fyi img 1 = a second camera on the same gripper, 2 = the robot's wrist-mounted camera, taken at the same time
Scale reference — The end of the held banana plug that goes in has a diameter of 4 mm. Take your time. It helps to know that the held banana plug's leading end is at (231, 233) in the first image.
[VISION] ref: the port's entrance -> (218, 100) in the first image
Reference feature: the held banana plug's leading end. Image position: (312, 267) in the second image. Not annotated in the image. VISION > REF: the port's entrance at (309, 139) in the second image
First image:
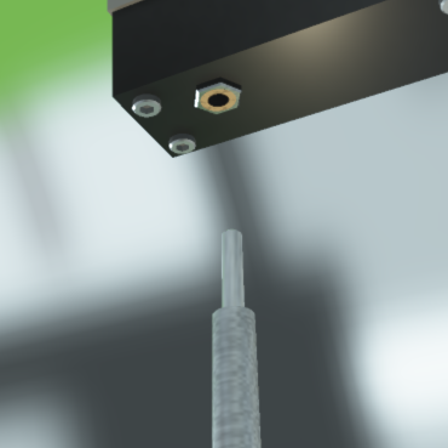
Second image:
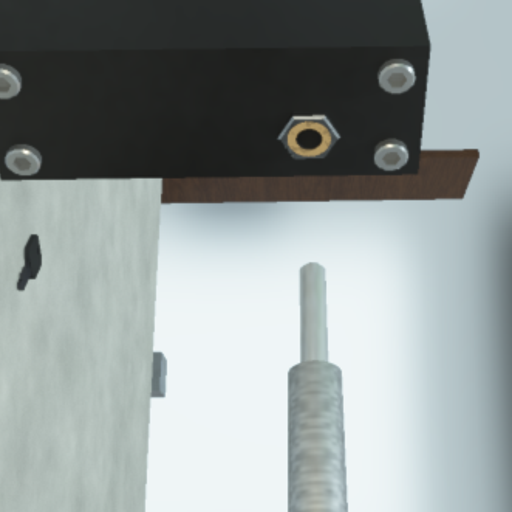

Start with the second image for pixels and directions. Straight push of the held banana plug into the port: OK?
No. Tilt the held banana plug's back end 8.9° closer to the camera, pivoting on its tip. Then guide it straight in.
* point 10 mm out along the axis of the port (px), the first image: (221, 138)
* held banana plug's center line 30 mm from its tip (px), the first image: (235, 380)
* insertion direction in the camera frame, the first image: [-0.08, -0.85, 0.51]
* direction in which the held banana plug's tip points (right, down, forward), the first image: [-0.02, -0.77, 0.63]
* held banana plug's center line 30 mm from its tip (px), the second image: (316, 455)
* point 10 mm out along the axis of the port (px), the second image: (310, 175)
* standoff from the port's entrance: 31.9 mm
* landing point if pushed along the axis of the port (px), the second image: (308, 137)
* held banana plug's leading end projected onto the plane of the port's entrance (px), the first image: (219, 101)
